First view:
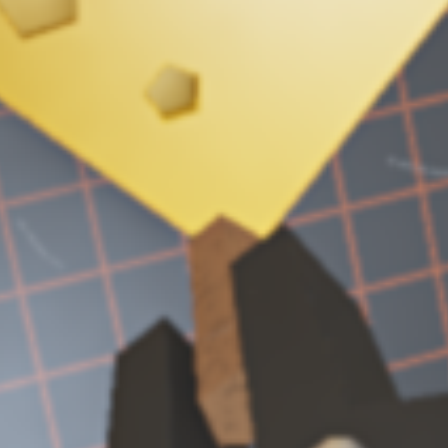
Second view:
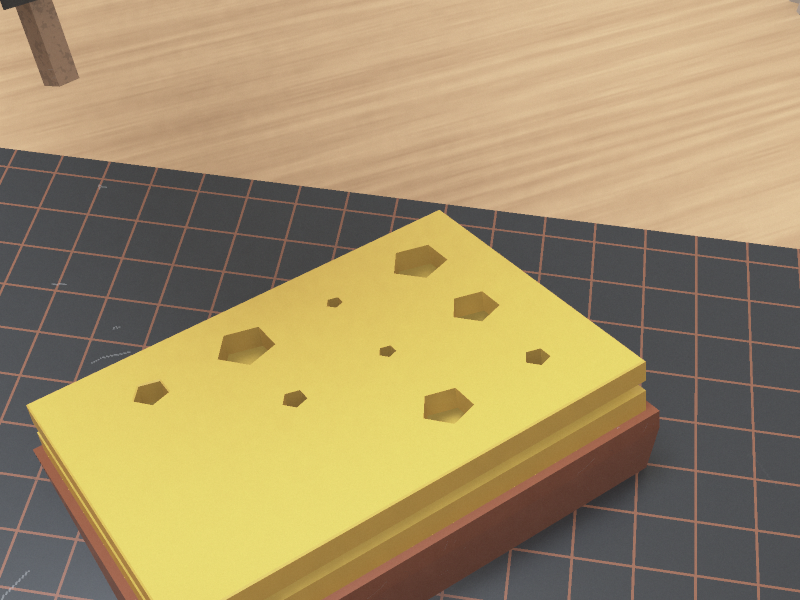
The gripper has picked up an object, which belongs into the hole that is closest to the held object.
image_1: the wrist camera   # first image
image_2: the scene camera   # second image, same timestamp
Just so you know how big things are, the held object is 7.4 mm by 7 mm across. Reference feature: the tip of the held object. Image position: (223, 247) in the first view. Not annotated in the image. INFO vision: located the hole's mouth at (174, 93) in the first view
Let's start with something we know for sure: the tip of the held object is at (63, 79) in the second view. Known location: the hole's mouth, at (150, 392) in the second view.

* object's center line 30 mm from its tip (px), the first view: (241, 387)
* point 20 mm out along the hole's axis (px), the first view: (189, 120)
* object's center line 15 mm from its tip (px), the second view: (37, 9)
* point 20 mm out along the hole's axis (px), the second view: (129, 328)
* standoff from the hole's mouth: 82.3 mm
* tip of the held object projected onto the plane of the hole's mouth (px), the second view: (157, 381)
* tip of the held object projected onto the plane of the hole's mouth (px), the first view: (150, 93)

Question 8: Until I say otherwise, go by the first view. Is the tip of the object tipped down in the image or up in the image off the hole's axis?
up

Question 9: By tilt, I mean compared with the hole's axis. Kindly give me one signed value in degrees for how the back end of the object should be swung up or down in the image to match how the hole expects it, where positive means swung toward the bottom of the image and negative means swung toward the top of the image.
-7°

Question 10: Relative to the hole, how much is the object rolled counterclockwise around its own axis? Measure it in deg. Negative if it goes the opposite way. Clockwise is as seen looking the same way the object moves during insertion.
-11

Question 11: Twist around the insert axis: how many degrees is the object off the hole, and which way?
11°, clockwise

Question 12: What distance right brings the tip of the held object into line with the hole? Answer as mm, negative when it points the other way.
3.8

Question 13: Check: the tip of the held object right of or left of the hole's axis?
left
